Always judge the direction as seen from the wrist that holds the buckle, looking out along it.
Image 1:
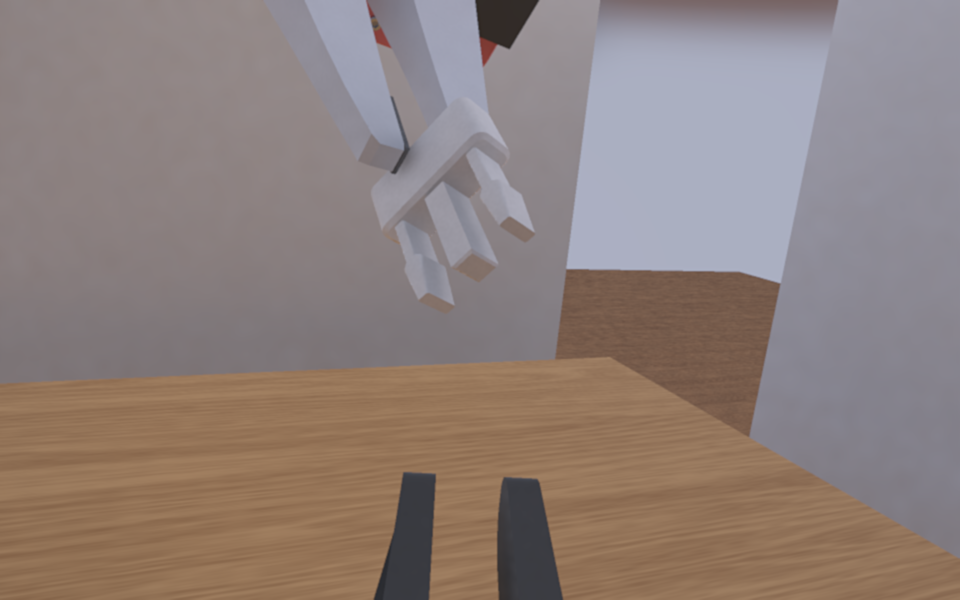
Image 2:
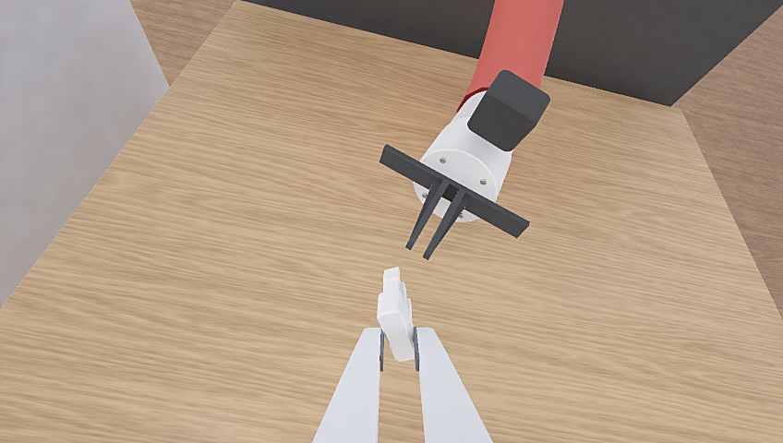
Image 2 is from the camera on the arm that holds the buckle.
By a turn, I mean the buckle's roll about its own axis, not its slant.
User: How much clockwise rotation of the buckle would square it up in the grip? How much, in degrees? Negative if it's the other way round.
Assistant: 17

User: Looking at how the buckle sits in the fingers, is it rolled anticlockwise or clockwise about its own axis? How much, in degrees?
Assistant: 17° anticlockwise
